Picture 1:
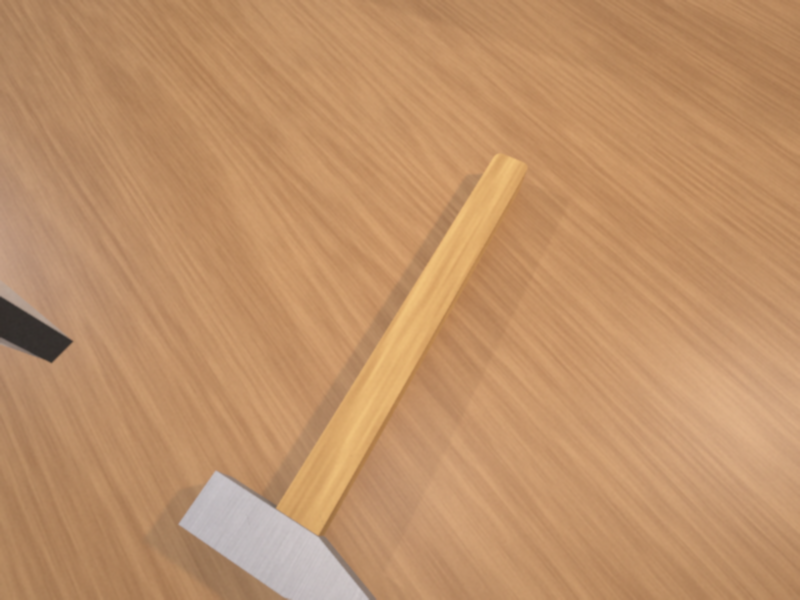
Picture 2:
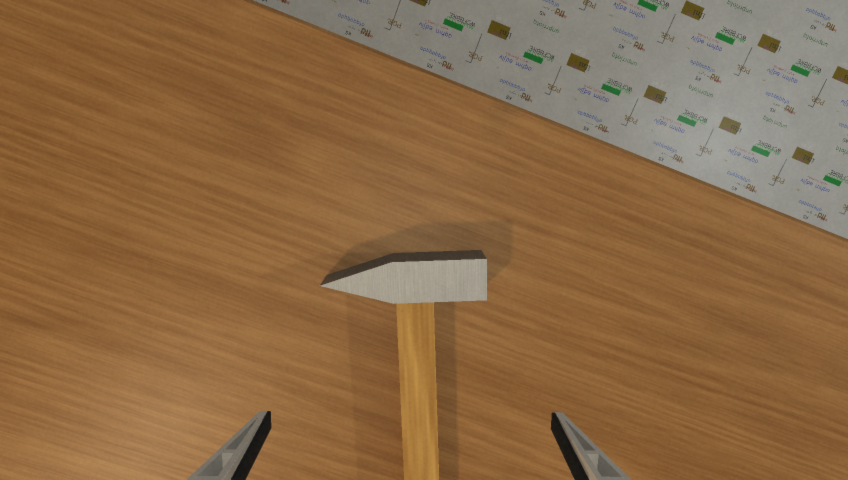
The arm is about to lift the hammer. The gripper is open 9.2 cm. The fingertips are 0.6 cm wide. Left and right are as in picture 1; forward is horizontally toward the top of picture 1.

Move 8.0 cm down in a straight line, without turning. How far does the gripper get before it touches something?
All the way
